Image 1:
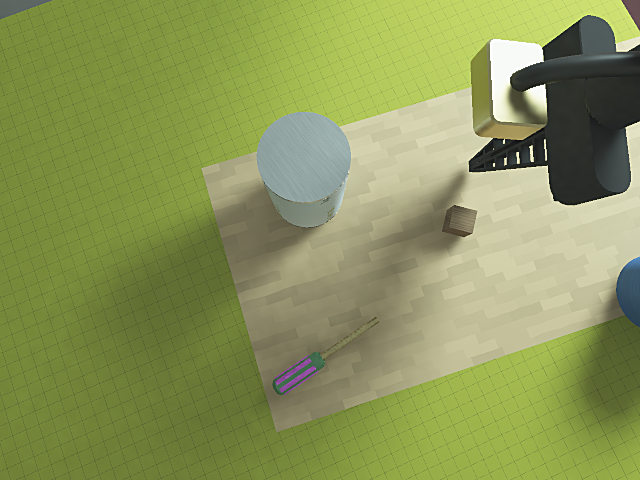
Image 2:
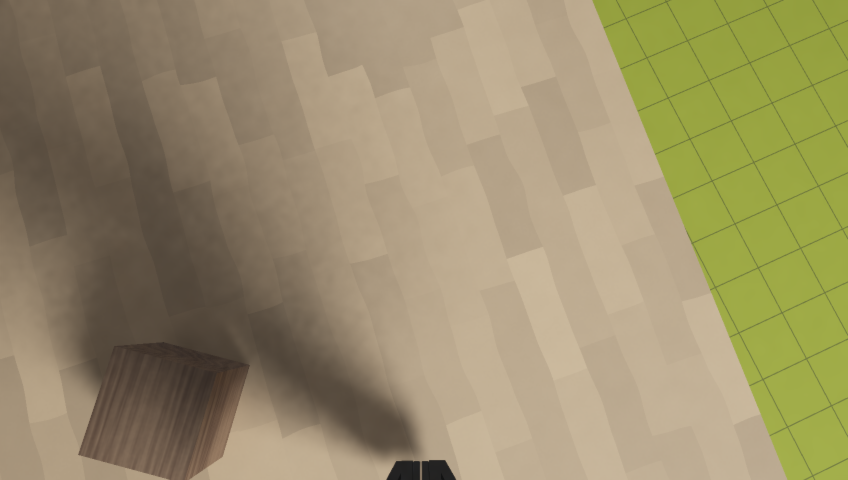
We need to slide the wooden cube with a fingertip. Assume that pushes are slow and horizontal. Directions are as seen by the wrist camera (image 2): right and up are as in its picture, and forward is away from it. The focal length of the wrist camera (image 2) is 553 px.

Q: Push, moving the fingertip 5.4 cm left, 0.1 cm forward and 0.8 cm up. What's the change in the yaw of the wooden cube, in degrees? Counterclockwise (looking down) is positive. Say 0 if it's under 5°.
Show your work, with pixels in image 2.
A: The push goes from (420, 476) to (197, 444).
In image 2, it goes mostly left.
The center of mass is at (172, 405). Projected to the push's height, it's at (178, 403).
The push's line passes below the center of mass.
Pushing left, below the center of mass, turns it clockwise.
Answer: -34

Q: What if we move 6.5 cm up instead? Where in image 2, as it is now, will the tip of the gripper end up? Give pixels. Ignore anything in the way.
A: (420, 206)
